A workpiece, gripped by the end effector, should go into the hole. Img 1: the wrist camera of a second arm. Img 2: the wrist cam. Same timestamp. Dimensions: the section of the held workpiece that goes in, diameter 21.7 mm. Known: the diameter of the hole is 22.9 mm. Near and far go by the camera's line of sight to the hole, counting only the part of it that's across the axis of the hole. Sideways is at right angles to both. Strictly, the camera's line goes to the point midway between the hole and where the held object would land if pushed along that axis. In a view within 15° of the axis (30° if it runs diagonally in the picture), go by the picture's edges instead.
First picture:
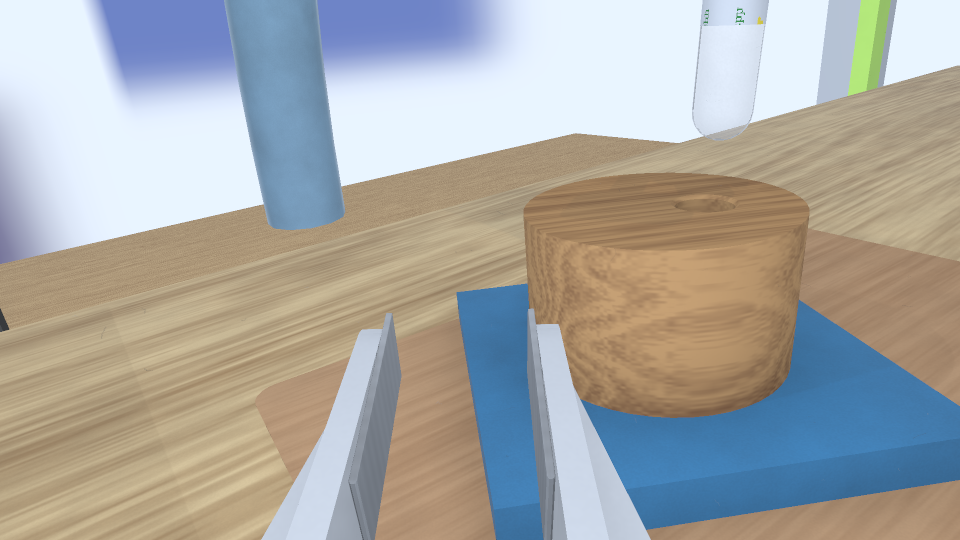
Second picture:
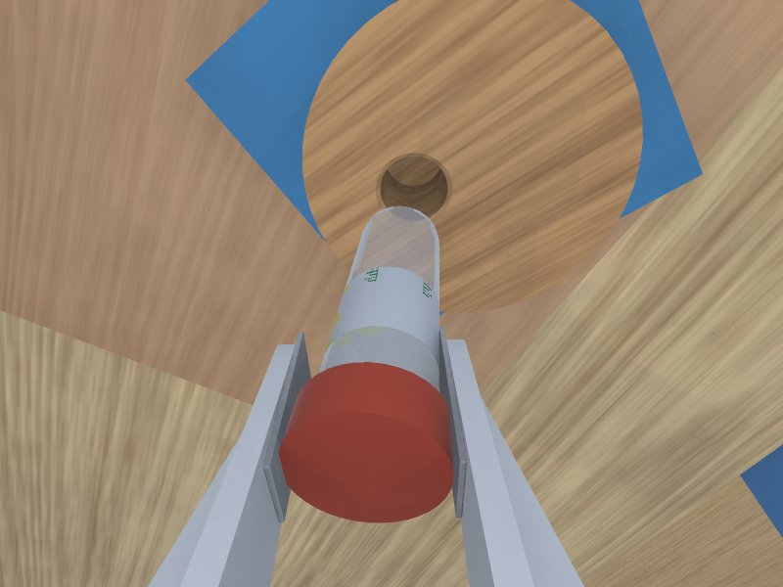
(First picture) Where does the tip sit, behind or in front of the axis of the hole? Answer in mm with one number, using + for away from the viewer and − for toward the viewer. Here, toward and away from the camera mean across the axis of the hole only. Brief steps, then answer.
The first picture: tip at (718, 139), hole at (704, 202)
The second picture: tip at (402, 228), hole at (413, 191)
Let g be the gap along the axis, d the offset away from the first picture's camera, and s the offset to the right in the first picture
s ≈ 3.7 mm
In the first picture it looks 24.3 mm out along the axis: 0.96 g + 0.28 d = 24.3
In the second picture it looks 10.7 mm out along the axis: 0.35 g + 0.93 d + 0.1 s = 10.7
Solving: g = 24.8 mm, d = 1.8 mm
Final answer: 1.8
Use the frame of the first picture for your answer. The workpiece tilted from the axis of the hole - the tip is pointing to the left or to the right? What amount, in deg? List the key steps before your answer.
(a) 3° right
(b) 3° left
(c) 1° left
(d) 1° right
Tip at (718, 139)
30 mm back along its center line: (728, 57)
If it were straight, that would be at (723, 57)
The difference has a component of 4.7 px to the right
At about 2.96 px/mm, that's 4.7 / 2.96 = 1.6 mm
Its rear end leans asin(1.6 / 30) = 3° that way, so its tip points to the left
Final answer: b
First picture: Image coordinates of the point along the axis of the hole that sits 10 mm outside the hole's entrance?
(706, 178)
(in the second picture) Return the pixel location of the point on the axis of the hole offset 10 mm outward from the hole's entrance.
(414, 202)
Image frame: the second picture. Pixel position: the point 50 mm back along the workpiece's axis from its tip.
(386, 335)
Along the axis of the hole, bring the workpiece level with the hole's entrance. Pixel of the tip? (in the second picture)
(403, 197)
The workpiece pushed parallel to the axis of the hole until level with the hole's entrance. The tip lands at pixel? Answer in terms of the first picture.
(714, 201)
